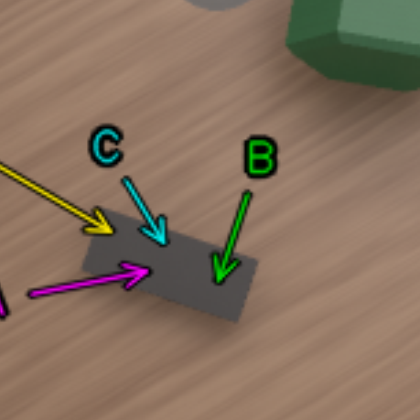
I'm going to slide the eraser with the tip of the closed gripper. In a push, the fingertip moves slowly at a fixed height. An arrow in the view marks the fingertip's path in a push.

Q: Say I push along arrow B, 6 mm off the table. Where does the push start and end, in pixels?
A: From (247, 194) to (218, 279)

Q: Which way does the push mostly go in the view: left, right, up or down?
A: down

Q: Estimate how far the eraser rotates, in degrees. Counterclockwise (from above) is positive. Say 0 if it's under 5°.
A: -26
